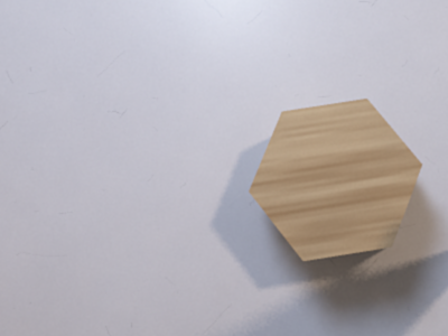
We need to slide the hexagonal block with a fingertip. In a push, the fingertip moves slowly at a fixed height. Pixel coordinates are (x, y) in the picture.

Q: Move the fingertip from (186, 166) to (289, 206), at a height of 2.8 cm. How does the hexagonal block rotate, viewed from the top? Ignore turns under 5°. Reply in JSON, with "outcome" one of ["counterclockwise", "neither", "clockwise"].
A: {"outcome": "counterclockwise"}
